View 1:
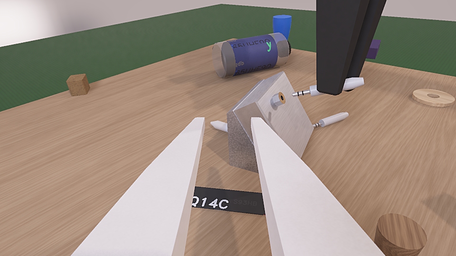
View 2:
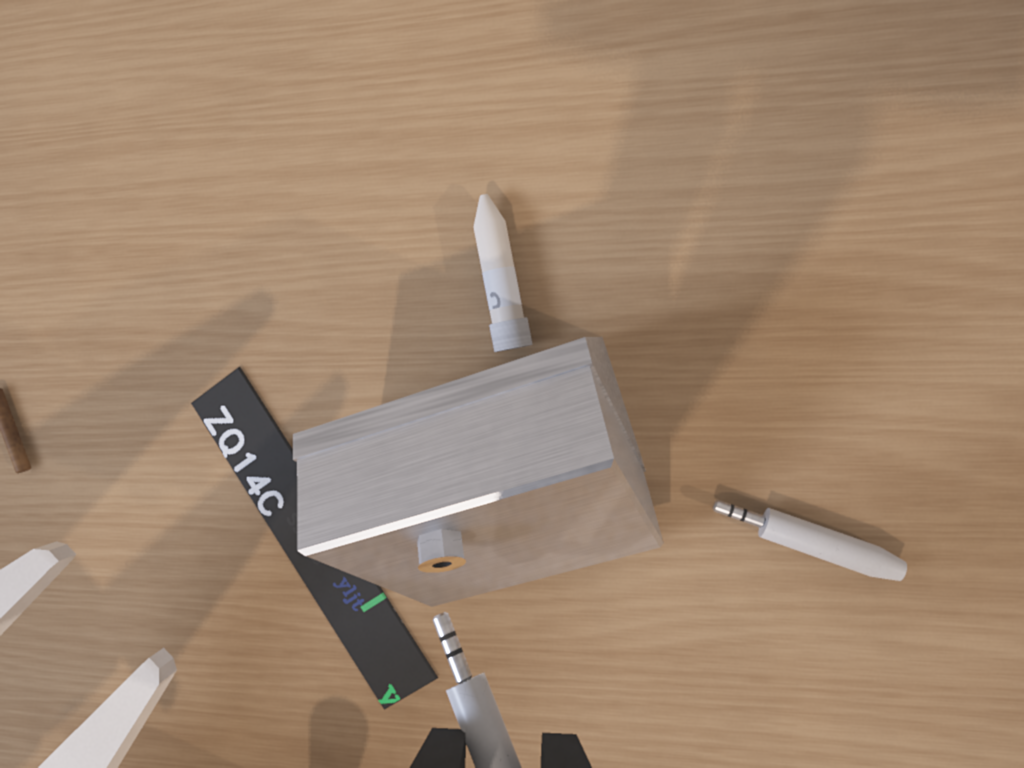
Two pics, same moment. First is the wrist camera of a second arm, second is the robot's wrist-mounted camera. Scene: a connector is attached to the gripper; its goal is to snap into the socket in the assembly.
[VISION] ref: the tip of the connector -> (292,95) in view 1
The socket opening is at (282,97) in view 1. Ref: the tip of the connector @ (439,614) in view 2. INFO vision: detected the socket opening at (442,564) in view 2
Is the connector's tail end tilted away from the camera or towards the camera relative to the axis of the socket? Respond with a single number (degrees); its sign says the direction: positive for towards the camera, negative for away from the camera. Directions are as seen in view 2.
-10
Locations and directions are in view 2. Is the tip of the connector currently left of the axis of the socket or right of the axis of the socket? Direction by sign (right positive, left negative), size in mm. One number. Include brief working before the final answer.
Leading end at (439,614), socket at (442,564)
Gap along the axis ≈ 10.0 mm
Pushed straight in, it lands at (434,567)
Its miss has a component of 7.8 px left
Scale that way ≈ 4.71 px/mm
Offset = 7.8 / 4.71 = 1.7 mm
So: -1.7
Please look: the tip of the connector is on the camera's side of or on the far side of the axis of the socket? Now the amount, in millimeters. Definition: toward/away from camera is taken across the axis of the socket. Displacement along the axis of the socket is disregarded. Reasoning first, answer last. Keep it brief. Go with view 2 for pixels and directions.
View 2: leading end at (439,614), socket at (442,564)
View 1: leading end at (292,95), socket at (282,97)
Let g be the gap along the axis, d the offset away from view 2's camera, and s the offset to the right in view 2
s ≈ -1.7 mm
In view 2 it looks 9.9 mm out along the axis: 0.96 g + 0.29 d = 9.9
In view 1 it looks 1.0 mm across the axis (down is positive): 0.99 d + 0.14 s = 1.0
Solving: g = 9.9 mm, d = 1.3 mm
So: 1.3 mm to the far side
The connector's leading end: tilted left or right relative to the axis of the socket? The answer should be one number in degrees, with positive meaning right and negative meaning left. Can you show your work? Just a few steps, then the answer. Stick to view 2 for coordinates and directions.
Leading end at (439,614)
20 mm back along its center line: (476,711)
If it were straight, that would be at (450,719)
The difference has a component of 27.3 px right
At about 5.16 px/mm, that's 27.3 / 5.16 = 5.3 mm
Its tail end leans asin(5.3 / 20) = 15° that way, so its leading end points left
So: -15
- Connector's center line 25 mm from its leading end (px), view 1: (325,88)
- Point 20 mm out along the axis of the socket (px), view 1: (304,88)
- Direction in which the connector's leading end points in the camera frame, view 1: [-0.91, 0.15, 0.39]
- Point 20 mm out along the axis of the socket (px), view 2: (453,662)
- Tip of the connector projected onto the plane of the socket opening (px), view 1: (281,99)
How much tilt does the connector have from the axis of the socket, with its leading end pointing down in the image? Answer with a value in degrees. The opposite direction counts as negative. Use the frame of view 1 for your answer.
-11
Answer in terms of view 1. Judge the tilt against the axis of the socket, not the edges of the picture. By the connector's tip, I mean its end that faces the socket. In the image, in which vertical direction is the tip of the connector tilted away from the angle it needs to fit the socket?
Up
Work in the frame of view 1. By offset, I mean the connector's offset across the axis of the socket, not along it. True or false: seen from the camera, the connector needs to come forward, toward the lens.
False
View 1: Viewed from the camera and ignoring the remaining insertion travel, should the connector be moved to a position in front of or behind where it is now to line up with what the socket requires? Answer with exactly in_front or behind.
behind
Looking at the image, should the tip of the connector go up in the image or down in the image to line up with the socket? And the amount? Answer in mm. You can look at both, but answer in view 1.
1.0 mm up
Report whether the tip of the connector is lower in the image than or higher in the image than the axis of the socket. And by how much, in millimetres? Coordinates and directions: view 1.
1.0 mm lower
